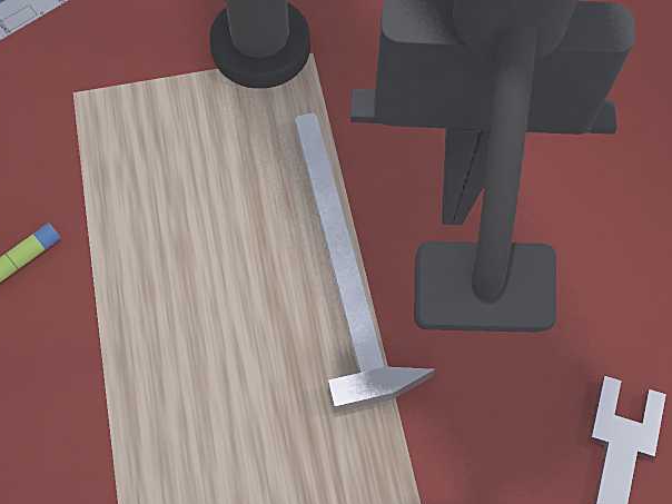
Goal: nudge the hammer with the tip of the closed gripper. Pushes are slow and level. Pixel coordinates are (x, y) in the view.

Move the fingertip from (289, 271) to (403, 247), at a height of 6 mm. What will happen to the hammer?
It slides, and turns clockwise by about 35° (seen from above).
